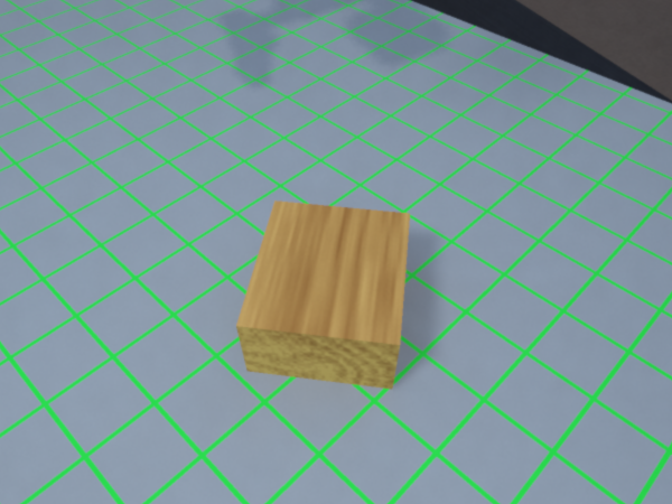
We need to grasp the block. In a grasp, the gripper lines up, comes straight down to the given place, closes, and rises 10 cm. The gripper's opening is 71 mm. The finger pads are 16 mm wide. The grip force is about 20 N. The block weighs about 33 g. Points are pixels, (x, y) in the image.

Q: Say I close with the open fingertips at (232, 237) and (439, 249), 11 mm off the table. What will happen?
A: It's held firmly, and lifts cleanly.
